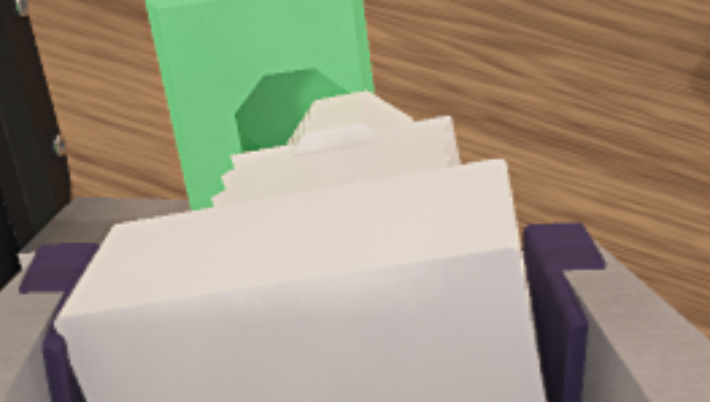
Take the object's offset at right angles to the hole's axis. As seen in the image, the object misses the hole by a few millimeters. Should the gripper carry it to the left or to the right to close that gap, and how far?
To the left, 10 mm
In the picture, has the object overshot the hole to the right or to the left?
It has overshot to the right.
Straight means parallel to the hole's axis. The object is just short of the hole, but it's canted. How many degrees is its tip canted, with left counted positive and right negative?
-8°
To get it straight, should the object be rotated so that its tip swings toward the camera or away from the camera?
Away from the camera
